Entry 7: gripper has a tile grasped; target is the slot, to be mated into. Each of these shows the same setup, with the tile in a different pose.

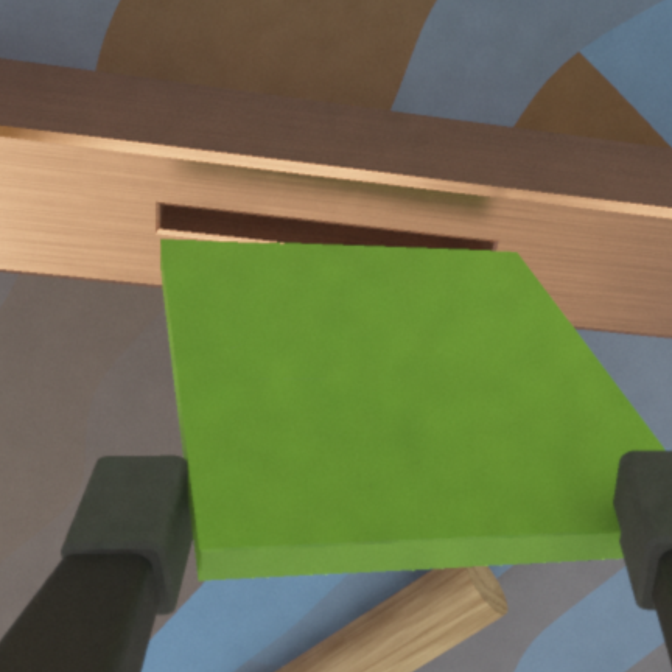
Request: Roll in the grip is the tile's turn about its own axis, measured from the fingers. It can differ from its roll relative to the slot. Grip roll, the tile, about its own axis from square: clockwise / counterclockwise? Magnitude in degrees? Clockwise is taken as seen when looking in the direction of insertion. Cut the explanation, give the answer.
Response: Clockwise, 9°

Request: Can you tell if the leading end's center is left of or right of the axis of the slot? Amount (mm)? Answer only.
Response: Right, 2.0 mm

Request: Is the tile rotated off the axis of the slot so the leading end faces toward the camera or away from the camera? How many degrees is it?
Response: Toward, 1°

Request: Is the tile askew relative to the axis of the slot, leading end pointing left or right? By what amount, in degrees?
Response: Left, 8°
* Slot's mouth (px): (330, 237)
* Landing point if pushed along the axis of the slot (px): (340, 218)
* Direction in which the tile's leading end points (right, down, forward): [-0.24, -0.61, 0.76]

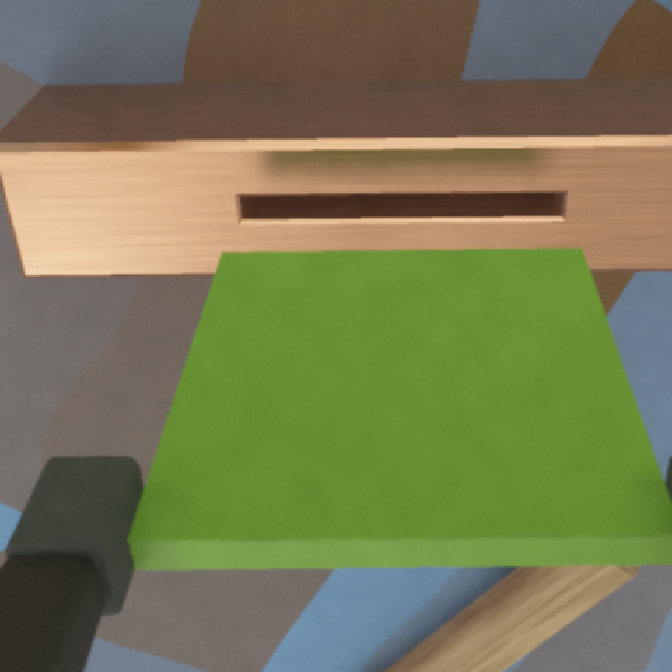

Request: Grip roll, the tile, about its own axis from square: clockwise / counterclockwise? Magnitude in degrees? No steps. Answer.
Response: 0°

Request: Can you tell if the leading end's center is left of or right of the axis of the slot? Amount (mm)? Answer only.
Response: 0.0 mm

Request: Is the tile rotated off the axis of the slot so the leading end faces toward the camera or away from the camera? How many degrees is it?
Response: 0°

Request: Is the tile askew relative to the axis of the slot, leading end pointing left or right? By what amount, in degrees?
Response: 0°
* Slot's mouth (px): (401, 207)
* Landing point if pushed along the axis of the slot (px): (401, 207)
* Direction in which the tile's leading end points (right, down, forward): [-0.01, -0.60, 0.80]

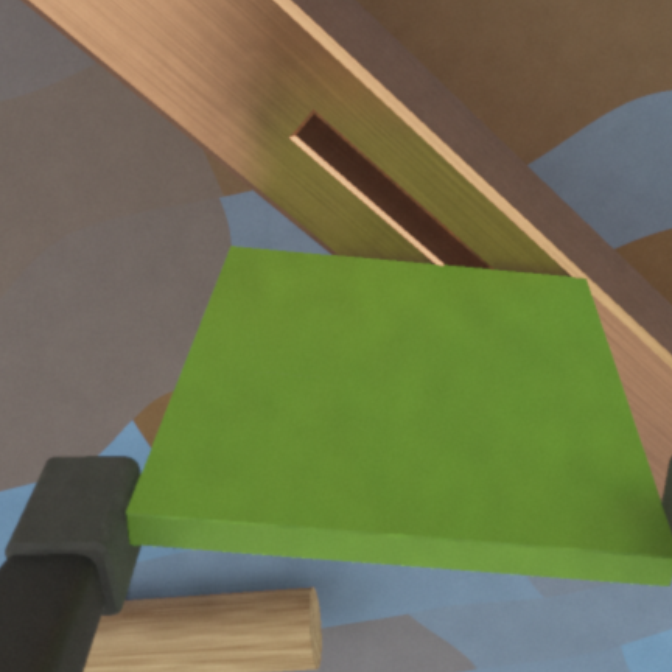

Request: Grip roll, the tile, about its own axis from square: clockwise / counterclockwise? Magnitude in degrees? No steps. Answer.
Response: Clockwise, 6°

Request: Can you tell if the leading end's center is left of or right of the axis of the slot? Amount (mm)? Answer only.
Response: Left, 5.9 mm

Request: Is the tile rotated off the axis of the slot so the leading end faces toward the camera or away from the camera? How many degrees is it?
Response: Away, 2°

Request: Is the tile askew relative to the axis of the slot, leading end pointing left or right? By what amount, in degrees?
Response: Right, 1°
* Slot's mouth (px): (444, 248)
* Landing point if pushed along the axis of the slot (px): (408, 271)
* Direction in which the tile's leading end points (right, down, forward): [0.01, -0.58, 0.82]

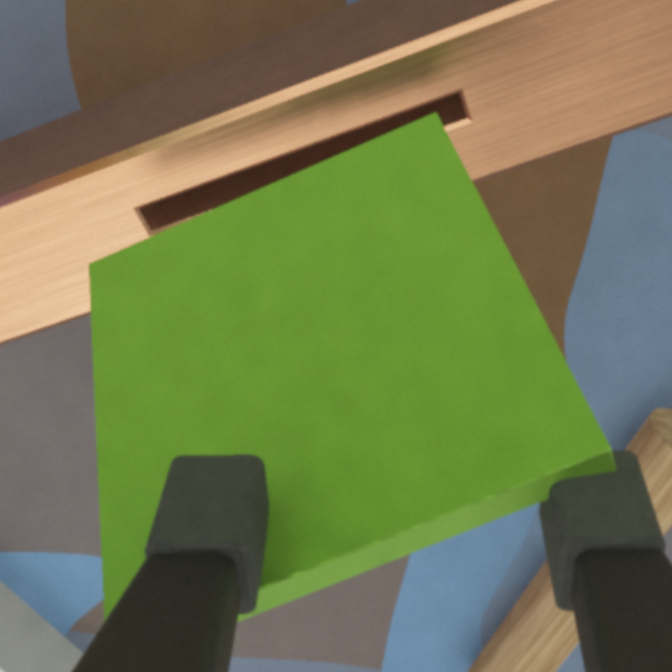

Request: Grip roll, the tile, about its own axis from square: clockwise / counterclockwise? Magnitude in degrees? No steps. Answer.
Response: Counterclockwise, 18°

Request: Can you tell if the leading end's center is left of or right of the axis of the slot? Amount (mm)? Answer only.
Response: Left, 4.0 mm

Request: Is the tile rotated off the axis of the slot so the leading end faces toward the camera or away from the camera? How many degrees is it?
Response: Toward, 4°

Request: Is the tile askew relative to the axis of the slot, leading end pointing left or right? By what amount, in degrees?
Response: Left, 14°
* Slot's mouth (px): (298, 166)
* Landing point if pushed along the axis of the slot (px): (274, 155)
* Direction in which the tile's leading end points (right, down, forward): [-0.23, -0.72, 0.65]

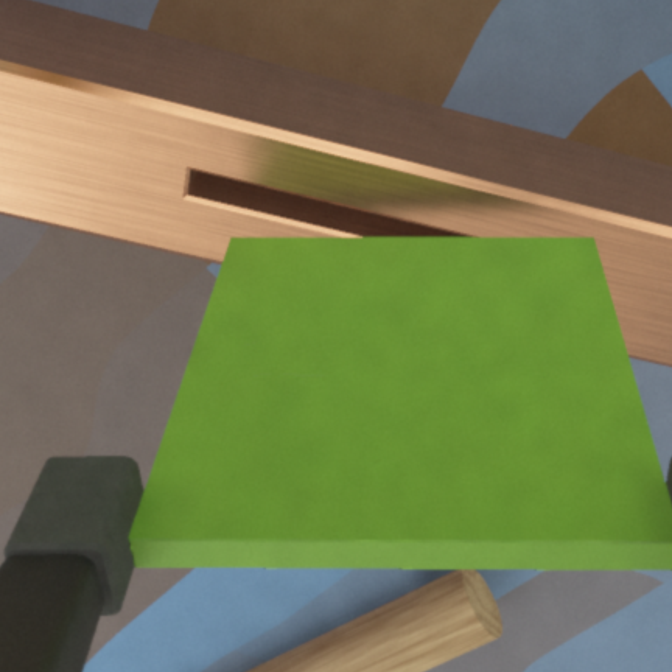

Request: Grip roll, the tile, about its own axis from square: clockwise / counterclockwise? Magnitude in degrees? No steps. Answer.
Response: 0°

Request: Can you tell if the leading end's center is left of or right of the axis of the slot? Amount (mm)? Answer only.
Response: Right, 8.2 mm

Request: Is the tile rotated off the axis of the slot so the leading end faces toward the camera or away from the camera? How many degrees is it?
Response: Toward, 2°

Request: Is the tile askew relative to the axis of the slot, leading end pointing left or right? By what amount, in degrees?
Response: Right, 1°
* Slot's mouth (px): (360, 224)
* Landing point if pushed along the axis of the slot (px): (411, 223)
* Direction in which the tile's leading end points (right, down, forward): [0.02, -0.63, 0.77]

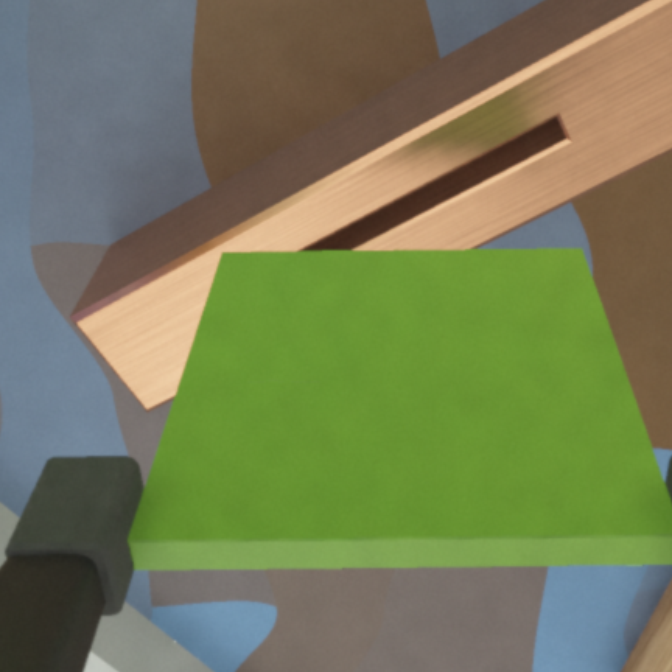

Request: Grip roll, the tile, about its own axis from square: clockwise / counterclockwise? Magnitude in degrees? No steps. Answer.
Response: 0°

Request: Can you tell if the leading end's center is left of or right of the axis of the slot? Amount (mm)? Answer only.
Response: Left, 2.4 mm

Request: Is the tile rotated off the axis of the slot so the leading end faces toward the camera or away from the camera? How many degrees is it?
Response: 0°

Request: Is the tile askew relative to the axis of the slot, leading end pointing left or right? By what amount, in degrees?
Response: 0°
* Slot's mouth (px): (416, 205)
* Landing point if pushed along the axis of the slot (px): (402, 199)
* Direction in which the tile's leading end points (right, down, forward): [-0.01, -0.60, 0.80]

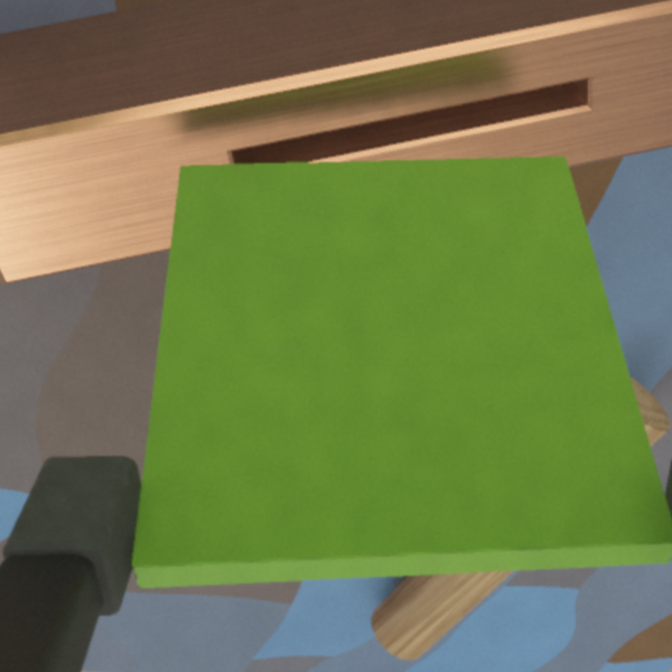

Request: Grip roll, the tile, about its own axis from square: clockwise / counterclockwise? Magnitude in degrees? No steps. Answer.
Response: Clockwise, 1°

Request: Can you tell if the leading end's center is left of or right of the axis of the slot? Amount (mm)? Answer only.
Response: Left, 7.5 mm

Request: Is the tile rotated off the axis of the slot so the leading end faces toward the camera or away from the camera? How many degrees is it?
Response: Toward, 1°

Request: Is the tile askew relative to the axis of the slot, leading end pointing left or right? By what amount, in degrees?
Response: Right, 8°
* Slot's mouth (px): (413, 129)
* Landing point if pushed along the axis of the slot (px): (362, 134)
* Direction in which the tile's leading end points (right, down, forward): [-0.07, -0.78, 0.62]
